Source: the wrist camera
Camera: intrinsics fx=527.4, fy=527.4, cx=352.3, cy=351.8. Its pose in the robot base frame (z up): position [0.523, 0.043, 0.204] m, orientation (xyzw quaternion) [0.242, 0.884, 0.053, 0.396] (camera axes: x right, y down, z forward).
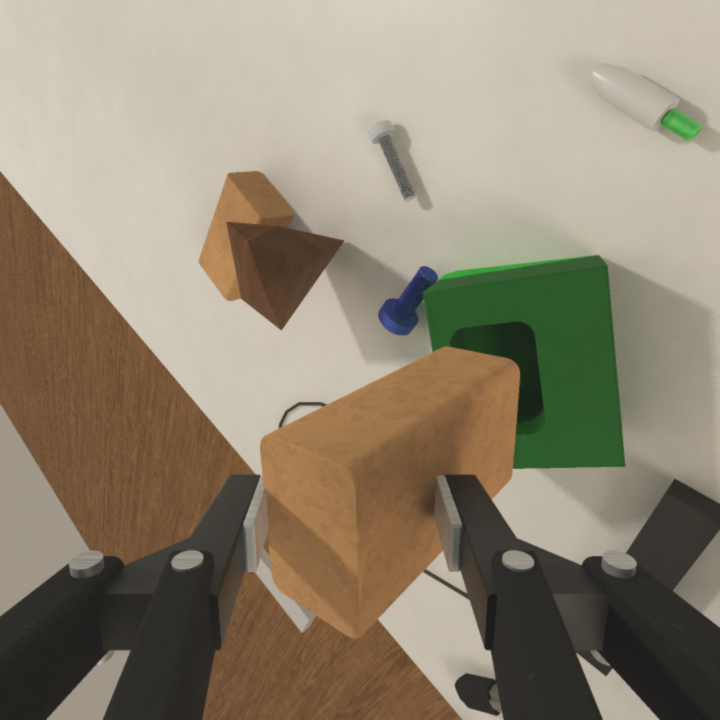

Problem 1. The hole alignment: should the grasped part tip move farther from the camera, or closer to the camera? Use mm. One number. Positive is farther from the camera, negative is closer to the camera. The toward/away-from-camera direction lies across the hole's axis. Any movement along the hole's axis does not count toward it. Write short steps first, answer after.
Tip at (474, 414), hole at (496, 381)
Gap along the axis ≈ 41.6 mm
Pushed straight in, it lands at (488, 370)
Its miss has a component of 7.9 px closer to the camera
Scale that way ≈ 2.66 px/mm
Offset = 7.9 / 2.66 = 3.0 mm
Answer: +3.0
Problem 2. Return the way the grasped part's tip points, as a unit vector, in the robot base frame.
[0.07, 0.00, -1.00]
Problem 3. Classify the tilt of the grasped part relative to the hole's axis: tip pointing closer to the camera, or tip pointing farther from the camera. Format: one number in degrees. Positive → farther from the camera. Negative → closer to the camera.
-7
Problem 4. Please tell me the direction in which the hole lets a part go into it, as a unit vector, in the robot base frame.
[0.36, -0.17, -0.92]
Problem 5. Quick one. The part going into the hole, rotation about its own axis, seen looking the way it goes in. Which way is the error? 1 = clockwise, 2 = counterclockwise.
1
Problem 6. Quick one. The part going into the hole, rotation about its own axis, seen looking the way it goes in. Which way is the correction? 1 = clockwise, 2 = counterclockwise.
2
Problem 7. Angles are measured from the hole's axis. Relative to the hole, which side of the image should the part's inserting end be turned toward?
Left
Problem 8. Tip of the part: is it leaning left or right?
Right.
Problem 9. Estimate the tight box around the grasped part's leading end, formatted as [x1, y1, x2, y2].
[436, 345, 520, 484]
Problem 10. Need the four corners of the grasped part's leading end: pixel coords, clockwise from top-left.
(439, 345), (520, 361), (510, 484), (436, 458)
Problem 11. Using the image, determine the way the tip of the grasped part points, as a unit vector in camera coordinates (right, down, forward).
[0.63, -0.26, 0.73]
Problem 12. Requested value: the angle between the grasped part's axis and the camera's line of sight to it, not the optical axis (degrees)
35 degrees
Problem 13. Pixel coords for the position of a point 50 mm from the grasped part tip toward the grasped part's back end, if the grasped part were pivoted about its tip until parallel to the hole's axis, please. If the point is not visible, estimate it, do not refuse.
(443, 507)
